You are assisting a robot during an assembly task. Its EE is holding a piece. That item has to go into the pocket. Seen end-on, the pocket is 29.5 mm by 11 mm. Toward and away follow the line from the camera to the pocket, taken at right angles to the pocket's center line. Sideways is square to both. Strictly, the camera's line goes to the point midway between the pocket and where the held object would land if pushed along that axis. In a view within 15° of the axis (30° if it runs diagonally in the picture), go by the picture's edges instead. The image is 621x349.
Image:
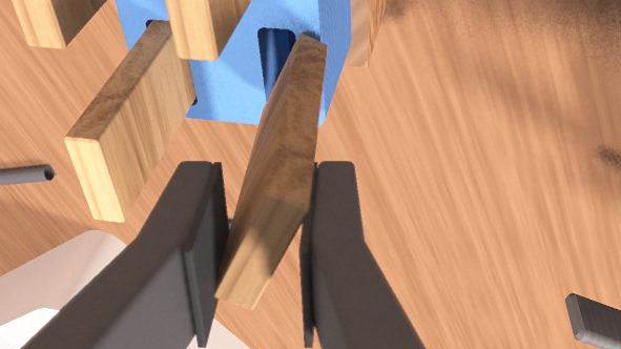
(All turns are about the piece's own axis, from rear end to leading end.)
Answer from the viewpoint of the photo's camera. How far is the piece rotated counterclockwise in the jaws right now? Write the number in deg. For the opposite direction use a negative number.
-26.9
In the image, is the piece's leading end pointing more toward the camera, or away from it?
away
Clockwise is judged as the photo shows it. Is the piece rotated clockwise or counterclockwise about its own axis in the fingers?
clockwise
